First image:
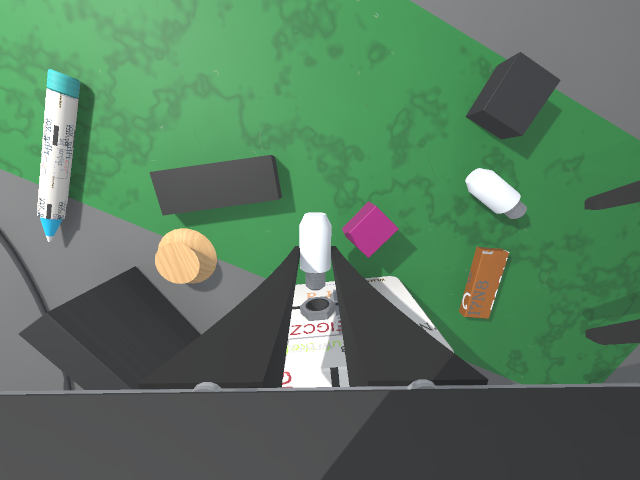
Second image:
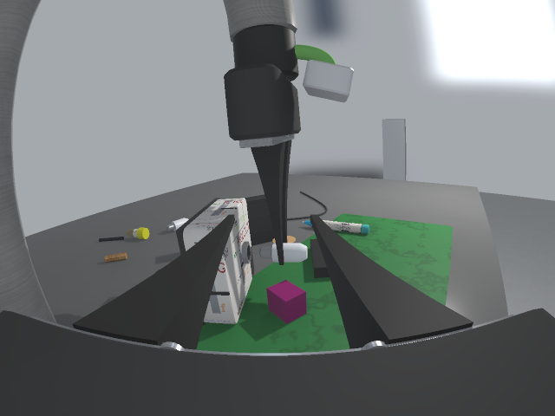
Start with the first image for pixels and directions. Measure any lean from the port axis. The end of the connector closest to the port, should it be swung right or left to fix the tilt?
It should be swung right.
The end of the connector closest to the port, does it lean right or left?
It leans left.
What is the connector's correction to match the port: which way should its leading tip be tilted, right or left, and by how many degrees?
Right, 5.6 degrees
